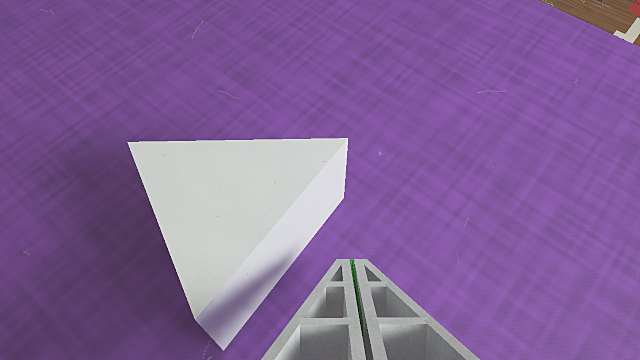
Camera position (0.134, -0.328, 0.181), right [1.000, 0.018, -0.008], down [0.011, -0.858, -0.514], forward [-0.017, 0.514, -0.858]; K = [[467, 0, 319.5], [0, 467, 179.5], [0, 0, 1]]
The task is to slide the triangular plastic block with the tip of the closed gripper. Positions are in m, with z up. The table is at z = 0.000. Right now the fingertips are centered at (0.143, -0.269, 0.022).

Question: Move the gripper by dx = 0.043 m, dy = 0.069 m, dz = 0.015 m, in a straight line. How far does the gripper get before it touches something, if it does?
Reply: All the way
